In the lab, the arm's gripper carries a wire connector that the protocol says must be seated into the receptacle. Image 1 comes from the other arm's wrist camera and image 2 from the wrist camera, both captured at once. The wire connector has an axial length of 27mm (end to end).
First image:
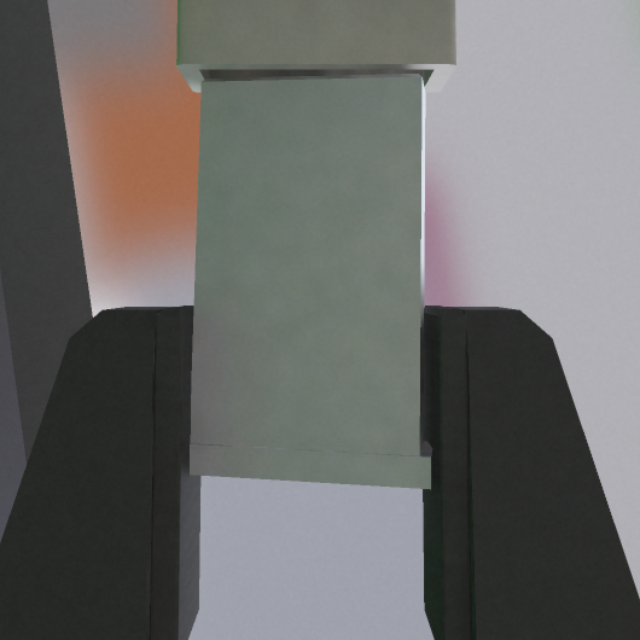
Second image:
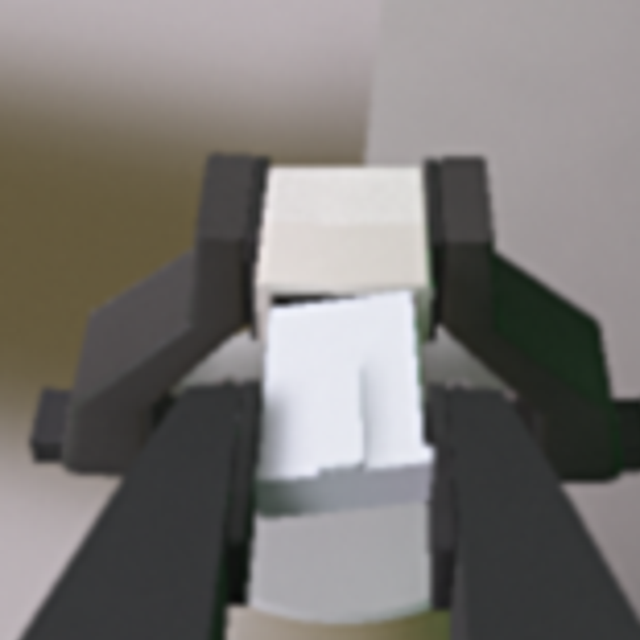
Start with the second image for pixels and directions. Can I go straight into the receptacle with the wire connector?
No. Turn the wire connector 10° clockwise, as seen from its rear end. Then push it straight in.
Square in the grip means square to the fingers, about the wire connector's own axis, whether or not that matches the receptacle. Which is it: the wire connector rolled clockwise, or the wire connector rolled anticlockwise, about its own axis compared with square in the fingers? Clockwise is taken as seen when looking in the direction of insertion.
Anticlockwise
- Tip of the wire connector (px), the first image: (315, 83)
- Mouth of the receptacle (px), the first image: (316, 79)
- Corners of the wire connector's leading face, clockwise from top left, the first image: (201, 77), (422, 72), (425, 89), (221, 93)
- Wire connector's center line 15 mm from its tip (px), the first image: (311, 293)
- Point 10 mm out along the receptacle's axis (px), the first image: (316, 217)
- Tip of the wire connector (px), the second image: (343, 315)
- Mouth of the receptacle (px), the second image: (343, 314)
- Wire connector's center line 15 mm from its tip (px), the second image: (344, 406)
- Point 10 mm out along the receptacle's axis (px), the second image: (341, 372)
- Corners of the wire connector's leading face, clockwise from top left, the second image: (270, 307), (410, 289), (416, 323), (278, 341)
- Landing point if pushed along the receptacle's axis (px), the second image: (343, 314)
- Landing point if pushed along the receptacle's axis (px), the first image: (315, 79)
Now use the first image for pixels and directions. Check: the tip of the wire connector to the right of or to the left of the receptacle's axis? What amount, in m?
0.0001 m left
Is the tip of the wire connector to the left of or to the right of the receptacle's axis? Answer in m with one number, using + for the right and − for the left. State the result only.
-0.0001
